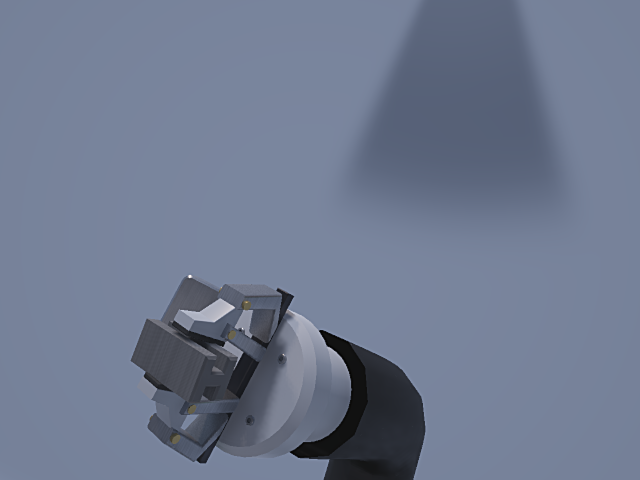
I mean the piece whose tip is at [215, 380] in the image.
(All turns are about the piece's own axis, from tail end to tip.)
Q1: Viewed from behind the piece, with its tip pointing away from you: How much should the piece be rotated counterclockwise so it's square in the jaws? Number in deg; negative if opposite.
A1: 8
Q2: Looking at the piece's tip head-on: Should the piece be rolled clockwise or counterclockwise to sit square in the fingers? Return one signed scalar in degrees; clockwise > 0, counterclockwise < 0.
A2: 8
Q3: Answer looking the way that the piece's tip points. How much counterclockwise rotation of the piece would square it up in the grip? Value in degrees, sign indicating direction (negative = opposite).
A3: 8
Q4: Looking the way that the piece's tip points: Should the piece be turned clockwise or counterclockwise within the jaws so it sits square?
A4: Counterclockwise
